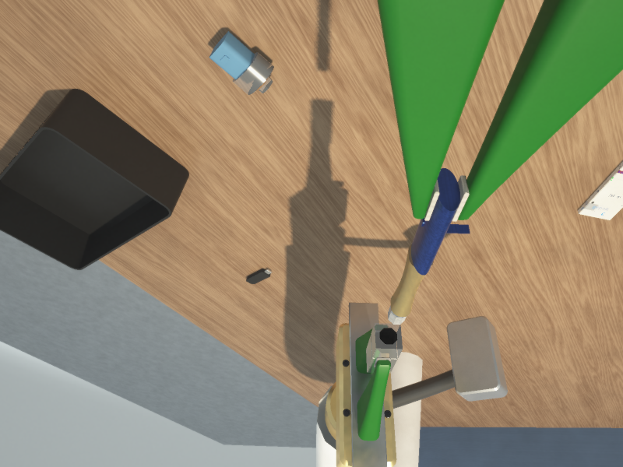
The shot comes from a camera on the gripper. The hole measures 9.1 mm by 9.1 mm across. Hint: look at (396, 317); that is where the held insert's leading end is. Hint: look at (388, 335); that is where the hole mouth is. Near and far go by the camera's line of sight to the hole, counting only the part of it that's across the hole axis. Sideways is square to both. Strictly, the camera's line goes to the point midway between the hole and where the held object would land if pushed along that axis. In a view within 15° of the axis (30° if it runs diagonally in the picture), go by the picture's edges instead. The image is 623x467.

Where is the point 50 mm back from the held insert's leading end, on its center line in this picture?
(417, 264)
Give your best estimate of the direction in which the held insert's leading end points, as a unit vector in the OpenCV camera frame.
[-0.01, 0.55, 0.83]
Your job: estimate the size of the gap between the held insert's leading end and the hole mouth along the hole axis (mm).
24.4 mm
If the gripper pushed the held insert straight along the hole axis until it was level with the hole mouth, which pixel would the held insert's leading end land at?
(388, 335)
